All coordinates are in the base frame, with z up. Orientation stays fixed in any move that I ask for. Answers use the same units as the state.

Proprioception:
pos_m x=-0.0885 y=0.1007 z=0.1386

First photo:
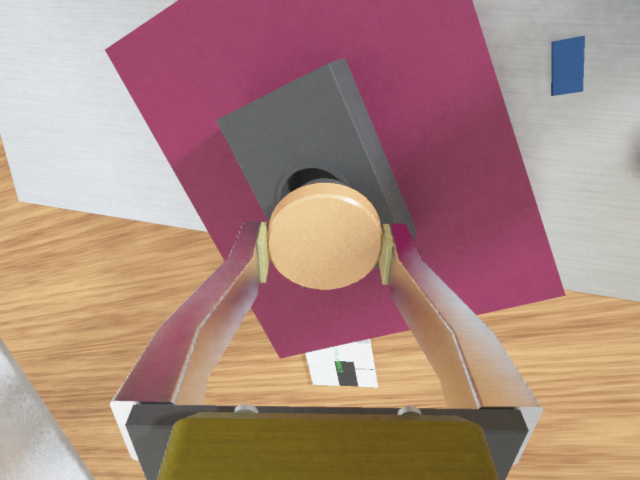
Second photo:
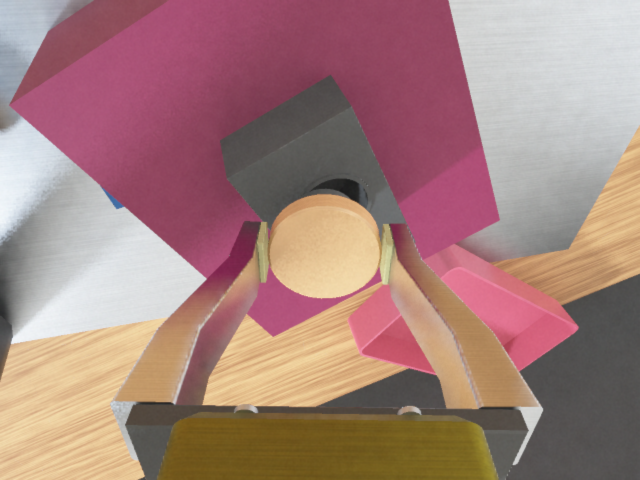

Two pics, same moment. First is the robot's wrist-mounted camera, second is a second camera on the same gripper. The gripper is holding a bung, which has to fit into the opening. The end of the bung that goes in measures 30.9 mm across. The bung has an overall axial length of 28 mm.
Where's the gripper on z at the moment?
0.1386 m

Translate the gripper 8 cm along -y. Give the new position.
x=-0.0885 y=0.0207 z=0.1386
